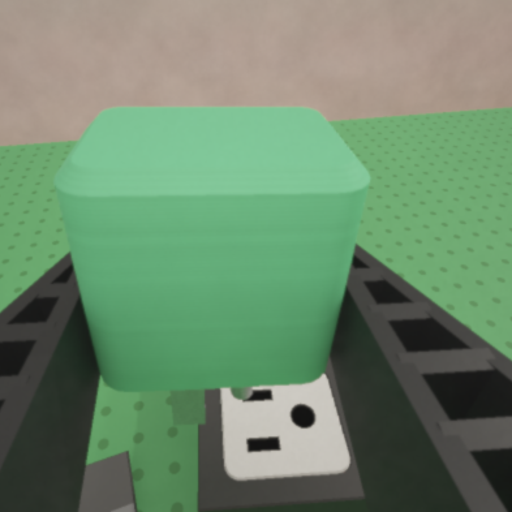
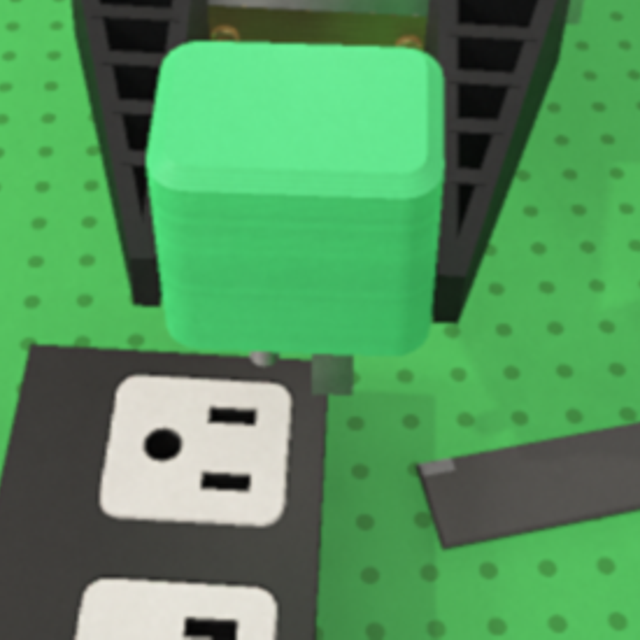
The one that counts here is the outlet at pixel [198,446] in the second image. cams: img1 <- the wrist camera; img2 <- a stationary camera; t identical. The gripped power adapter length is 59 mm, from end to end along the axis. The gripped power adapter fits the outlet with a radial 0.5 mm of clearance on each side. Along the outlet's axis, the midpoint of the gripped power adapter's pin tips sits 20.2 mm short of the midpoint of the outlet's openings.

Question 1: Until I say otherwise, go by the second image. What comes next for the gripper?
Tilt the gripped power adapter's rear end 3° further from the camera, pivoting on its tip. Shift the gripped power adapter 16.7 mm to the left and 3.1 mm nearer to the camera. Then guide it straight in.
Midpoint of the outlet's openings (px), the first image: (280,417)
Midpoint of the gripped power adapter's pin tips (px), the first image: (214,392)
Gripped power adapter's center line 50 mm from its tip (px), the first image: (213,187)
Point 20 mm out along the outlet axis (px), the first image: (286,370)
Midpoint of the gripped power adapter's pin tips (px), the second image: (302,356)
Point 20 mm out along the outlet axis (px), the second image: (195,374)
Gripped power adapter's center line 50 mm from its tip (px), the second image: (298,147)
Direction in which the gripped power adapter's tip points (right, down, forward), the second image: [0.00, 0.69, 0.72]
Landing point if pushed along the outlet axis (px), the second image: (299,429)
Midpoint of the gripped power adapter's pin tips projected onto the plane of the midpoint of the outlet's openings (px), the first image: (216,439)
